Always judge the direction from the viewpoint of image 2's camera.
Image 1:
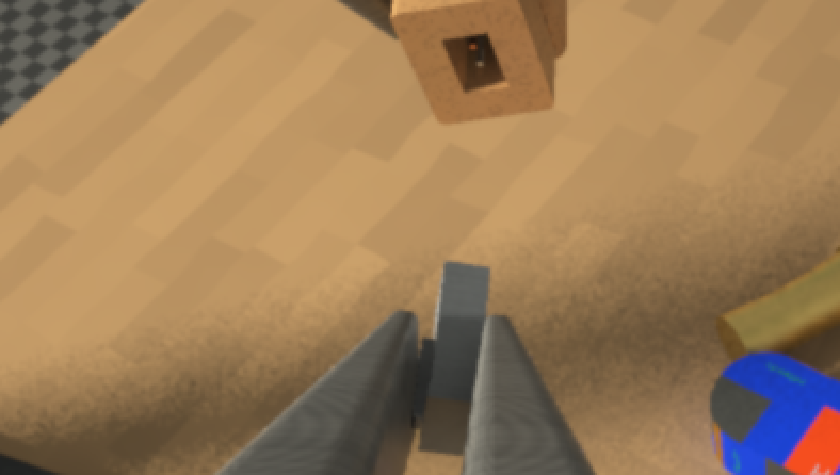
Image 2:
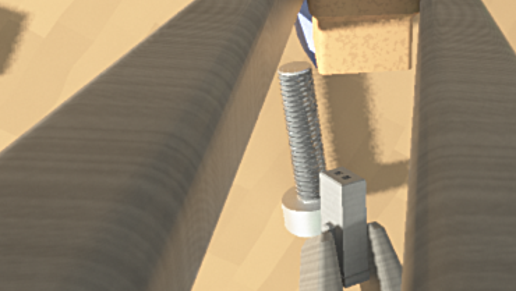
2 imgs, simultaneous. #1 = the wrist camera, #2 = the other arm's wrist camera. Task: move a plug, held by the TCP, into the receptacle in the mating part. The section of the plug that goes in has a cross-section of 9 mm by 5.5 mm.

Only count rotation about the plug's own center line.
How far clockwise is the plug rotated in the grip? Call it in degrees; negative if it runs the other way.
-8.5
